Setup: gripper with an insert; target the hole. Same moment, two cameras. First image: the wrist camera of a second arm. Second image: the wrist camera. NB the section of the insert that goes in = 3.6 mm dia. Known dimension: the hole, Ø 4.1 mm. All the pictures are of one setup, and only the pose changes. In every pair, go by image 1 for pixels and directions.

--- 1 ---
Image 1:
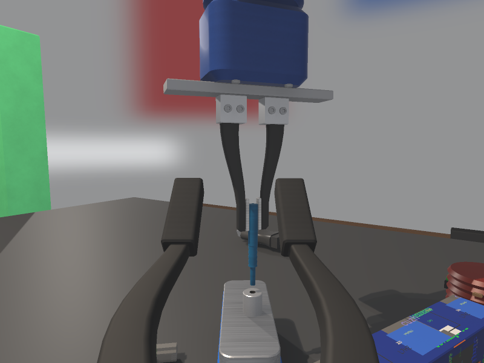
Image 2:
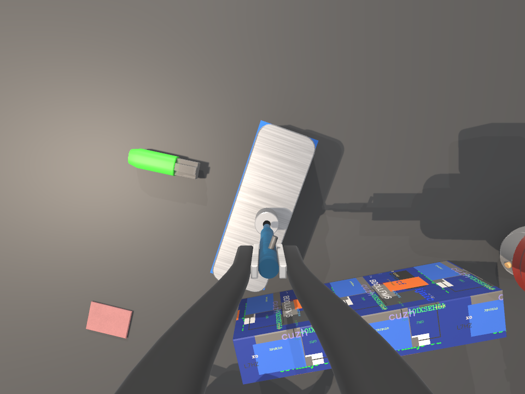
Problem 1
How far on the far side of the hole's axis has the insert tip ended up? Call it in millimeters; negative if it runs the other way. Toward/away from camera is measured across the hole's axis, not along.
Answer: 0
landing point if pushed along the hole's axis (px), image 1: (252, 292)
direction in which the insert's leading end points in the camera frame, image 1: [0.00, 0.99, 0.10]

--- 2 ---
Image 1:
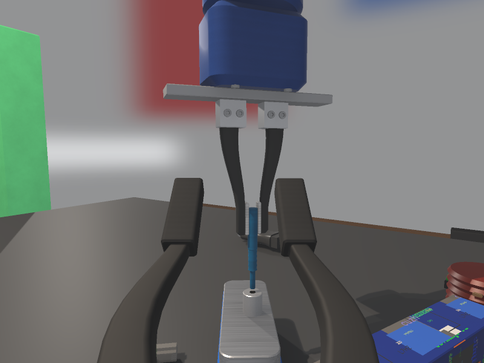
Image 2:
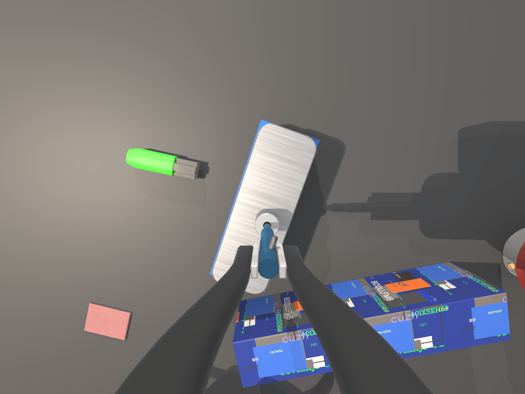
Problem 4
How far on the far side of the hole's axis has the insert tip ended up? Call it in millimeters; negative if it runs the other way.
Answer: 0
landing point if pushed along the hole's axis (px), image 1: (252, 292)
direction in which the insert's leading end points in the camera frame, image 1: [0.00, 0.99, 0.10]

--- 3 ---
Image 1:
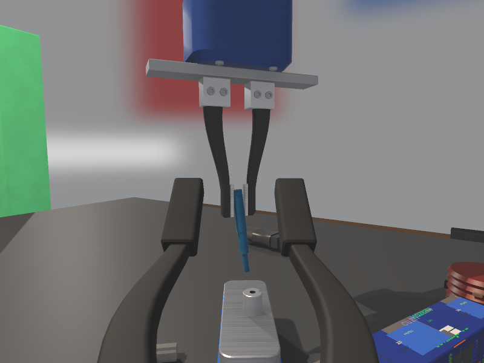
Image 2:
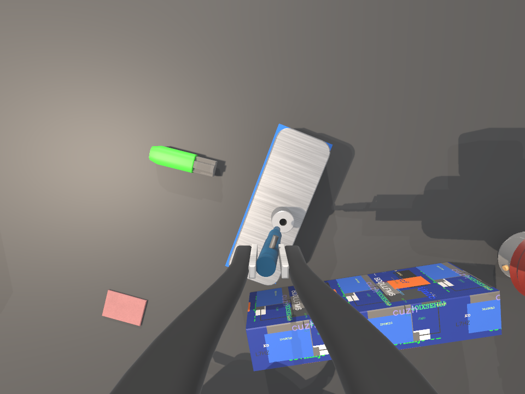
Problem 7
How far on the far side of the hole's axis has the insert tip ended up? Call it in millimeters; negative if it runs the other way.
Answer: -2
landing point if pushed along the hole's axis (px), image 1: (247, 293)
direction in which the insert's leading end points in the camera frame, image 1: [0.12, 0.99, 0.10]

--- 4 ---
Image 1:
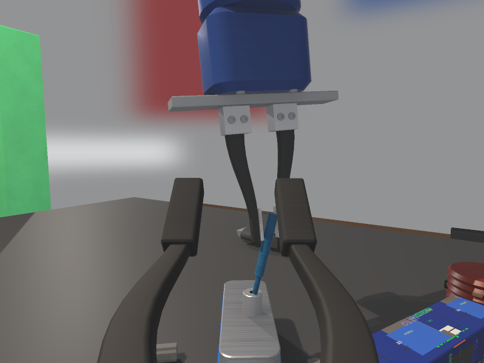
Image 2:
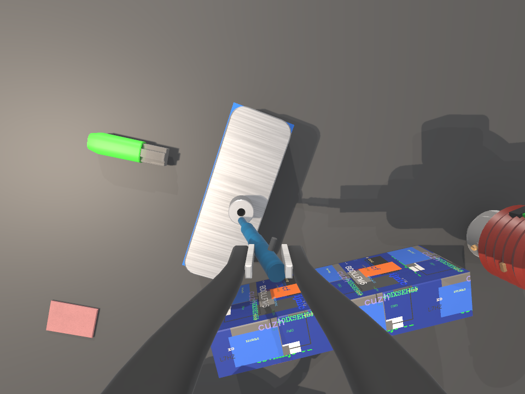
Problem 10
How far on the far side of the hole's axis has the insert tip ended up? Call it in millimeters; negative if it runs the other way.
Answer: -4
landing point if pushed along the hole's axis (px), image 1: (254, 294)
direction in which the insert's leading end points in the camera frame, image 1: [-0.22, 0.97, 0.10]

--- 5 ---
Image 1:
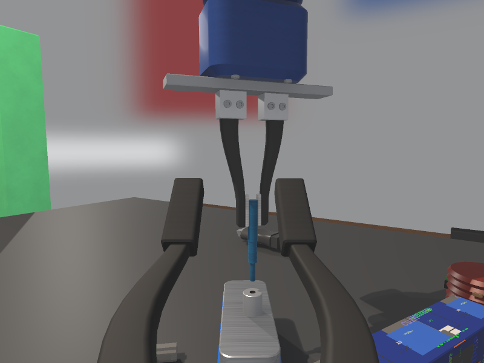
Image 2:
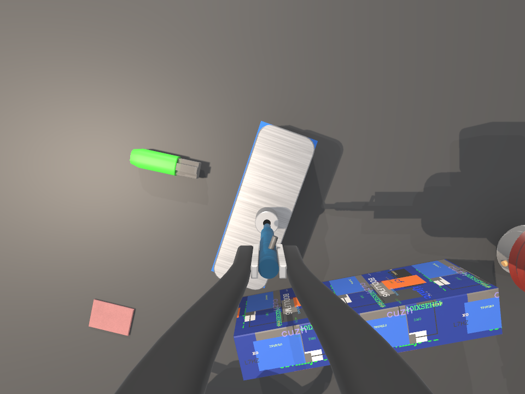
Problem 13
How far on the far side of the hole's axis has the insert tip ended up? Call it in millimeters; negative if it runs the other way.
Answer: 0
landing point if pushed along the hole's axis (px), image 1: (252, 292)
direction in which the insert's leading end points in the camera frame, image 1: [0.00, 0.99, 0.10]
